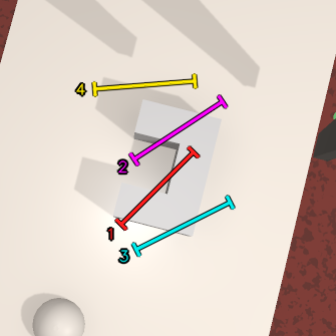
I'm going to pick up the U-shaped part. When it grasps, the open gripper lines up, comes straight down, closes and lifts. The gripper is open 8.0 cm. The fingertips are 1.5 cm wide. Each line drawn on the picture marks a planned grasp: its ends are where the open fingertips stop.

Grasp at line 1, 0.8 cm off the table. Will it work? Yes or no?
No
